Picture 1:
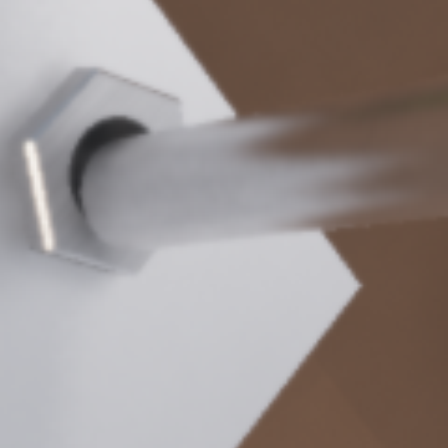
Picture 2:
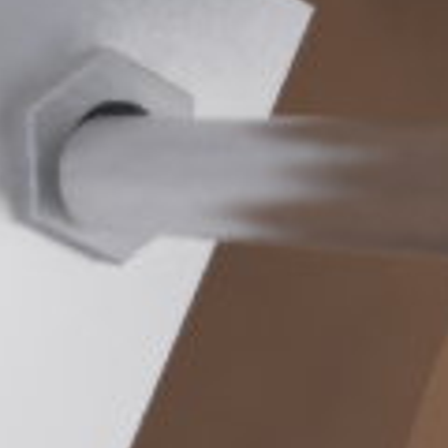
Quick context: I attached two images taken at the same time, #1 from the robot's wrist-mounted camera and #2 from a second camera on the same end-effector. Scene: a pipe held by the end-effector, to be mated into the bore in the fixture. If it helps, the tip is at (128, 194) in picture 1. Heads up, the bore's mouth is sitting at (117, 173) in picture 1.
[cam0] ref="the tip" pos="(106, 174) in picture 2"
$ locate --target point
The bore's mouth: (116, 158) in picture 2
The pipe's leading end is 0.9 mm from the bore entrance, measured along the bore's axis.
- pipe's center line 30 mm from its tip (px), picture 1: (348, 161)
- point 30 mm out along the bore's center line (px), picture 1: (336, 191)
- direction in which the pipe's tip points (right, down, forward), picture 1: [-0.61, 0.11, 0.79]
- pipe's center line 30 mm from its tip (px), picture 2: (345, 185)
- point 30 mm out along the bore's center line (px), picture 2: (315, 188)
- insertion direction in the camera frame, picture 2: [-0.56, -0.12, 0.82]
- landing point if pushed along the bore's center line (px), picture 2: (101, 173)
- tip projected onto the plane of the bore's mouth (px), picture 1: (123, 194)

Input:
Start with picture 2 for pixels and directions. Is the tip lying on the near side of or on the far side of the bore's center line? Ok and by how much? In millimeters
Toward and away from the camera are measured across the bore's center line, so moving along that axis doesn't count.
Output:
near side, 1.3 mm

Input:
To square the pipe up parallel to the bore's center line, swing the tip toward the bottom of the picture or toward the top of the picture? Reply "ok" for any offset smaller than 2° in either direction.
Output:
up

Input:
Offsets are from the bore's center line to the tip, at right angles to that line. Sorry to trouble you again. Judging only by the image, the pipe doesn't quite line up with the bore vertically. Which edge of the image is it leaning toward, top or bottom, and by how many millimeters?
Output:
Bottom, 1.5 mm

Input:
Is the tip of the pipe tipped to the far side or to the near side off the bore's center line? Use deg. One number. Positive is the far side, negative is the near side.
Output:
-7.0

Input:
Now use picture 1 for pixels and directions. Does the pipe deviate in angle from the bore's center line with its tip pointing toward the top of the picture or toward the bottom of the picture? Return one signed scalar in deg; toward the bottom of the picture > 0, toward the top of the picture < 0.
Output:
8.1

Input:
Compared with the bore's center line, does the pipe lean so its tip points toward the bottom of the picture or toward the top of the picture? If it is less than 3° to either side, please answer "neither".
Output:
down
